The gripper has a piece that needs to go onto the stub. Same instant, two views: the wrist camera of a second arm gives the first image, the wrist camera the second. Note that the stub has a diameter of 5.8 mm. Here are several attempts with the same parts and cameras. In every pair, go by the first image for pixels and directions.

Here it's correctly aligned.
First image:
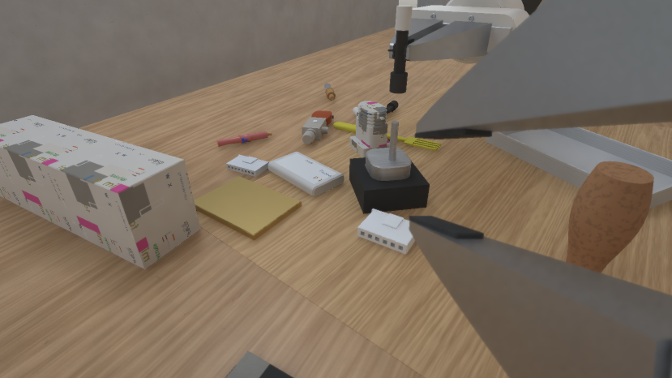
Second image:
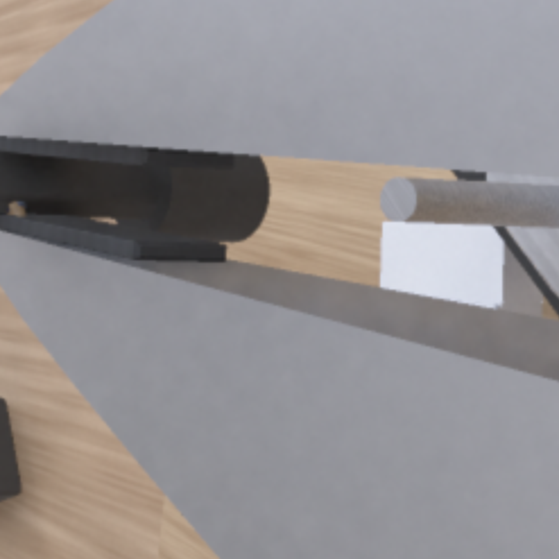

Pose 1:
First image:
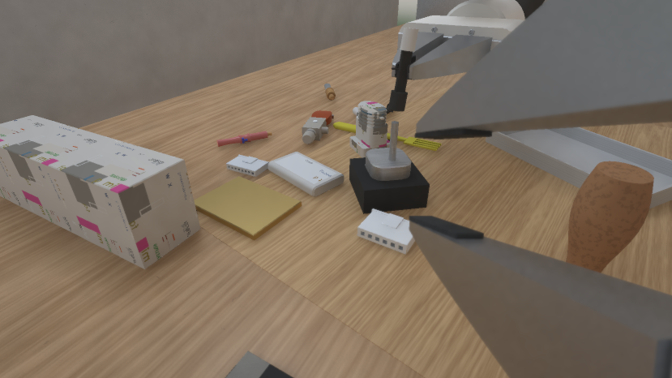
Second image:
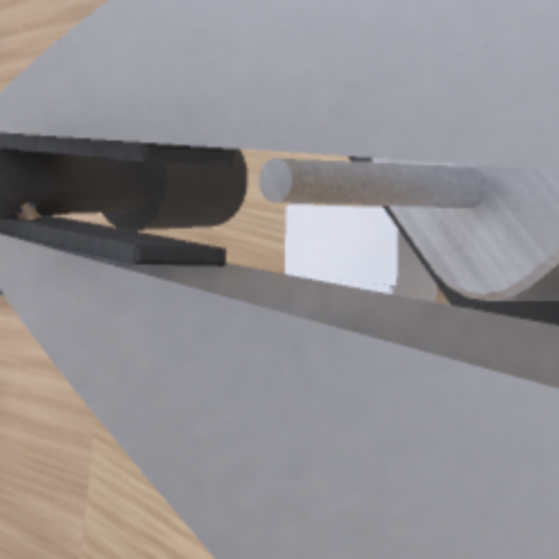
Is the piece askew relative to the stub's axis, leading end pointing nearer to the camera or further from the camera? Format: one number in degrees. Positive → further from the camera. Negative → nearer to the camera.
-7
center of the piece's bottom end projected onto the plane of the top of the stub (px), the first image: (395, 122)
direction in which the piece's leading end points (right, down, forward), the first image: [-0.11, 0.91, 0.40]

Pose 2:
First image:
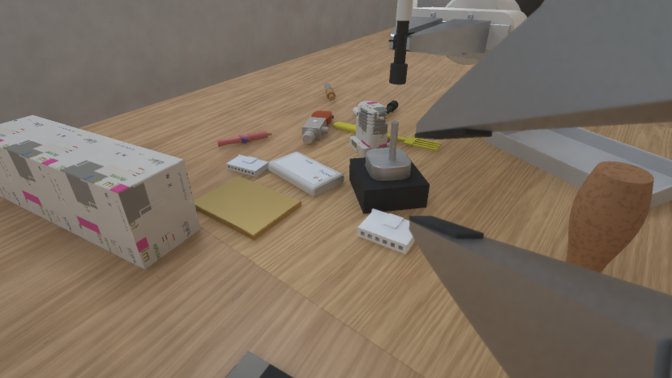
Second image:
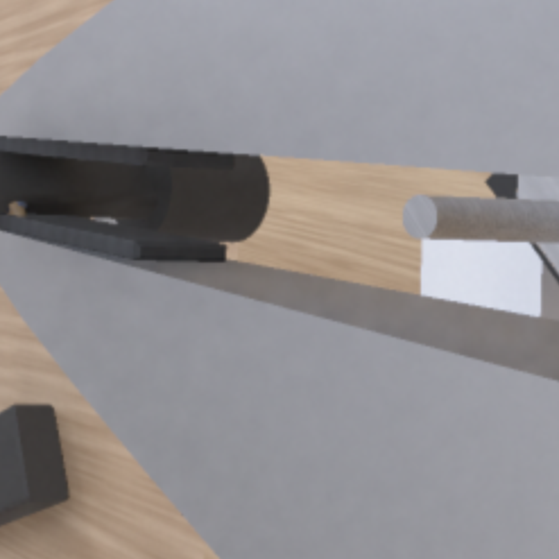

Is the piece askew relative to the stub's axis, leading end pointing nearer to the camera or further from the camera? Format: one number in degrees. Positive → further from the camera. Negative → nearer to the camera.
-3
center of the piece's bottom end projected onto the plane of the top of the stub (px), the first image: (394, 120)
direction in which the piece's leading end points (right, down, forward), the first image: [-0.02, 0.89, 0.45]

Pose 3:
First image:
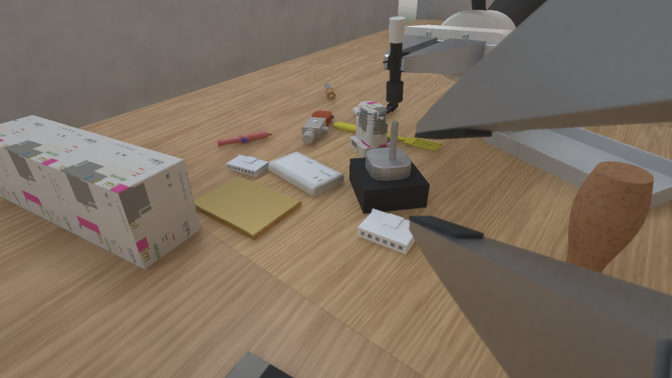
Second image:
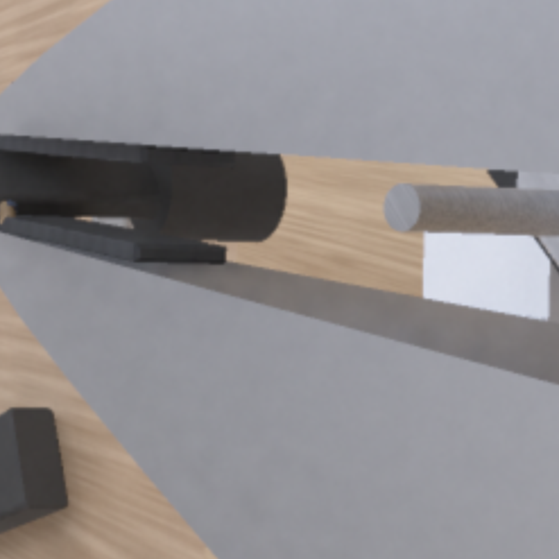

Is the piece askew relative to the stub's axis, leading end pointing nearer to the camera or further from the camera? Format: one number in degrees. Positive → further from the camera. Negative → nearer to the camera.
+6
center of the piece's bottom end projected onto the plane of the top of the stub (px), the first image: (392, 122)
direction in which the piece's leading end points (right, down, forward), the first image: [0.06, 0.82, 0.57]

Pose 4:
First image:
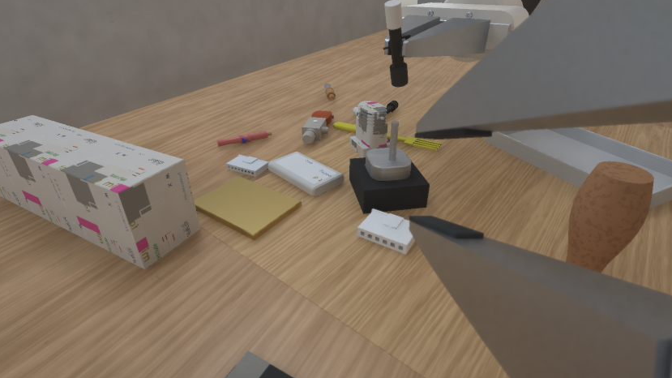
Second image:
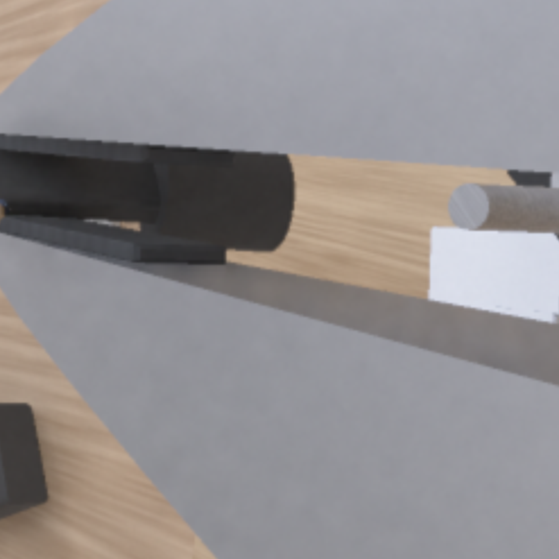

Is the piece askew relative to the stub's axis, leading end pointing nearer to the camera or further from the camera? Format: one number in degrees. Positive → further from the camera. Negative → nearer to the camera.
+17
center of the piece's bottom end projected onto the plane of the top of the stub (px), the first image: (396, 121)
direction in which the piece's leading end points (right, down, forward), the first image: [0.21, 0.69, 0.69]

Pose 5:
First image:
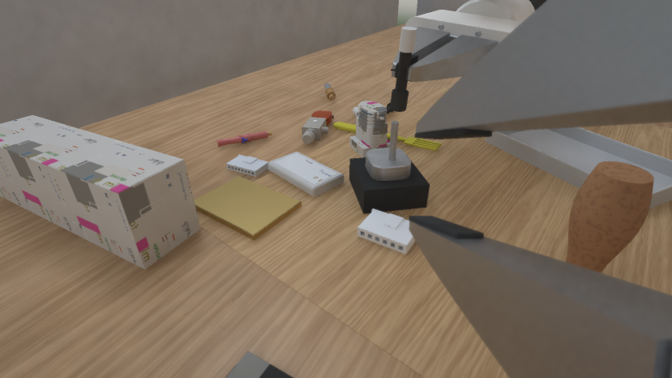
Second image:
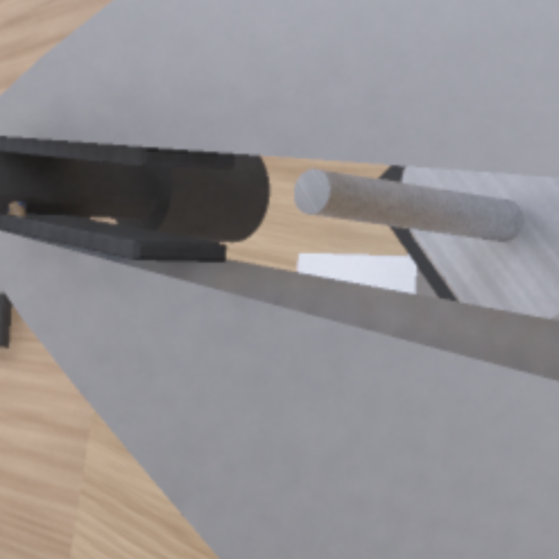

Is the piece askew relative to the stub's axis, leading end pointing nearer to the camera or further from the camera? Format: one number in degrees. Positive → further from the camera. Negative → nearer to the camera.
+4
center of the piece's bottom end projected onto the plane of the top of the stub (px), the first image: (396, 122)
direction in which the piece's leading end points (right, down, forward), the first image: [-0.03, 0.83, 0.56]
